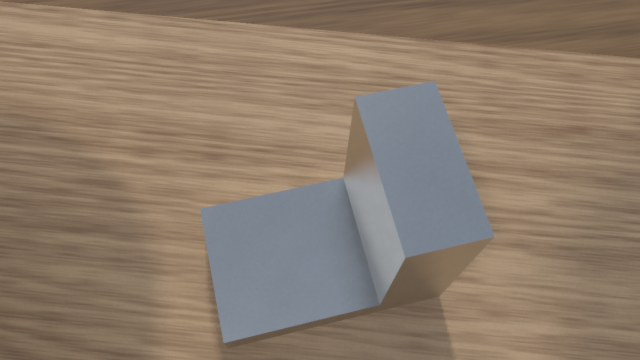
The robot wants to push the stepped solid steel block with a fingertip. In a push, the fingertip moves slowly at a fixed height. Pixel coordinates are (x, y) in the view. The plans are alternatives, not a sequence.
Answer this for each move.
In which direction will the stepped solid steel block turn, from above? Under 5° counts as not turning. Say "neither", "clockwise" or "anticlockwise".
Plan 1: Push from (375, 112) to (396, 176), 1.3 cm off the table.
clockwise
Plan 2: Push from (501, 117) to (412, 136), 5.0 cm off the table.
anticlockwise
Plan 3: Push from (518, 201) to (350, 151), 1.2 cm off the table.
anticlockwise
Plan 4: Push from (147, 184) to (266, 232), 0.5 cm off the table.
anticlockwise
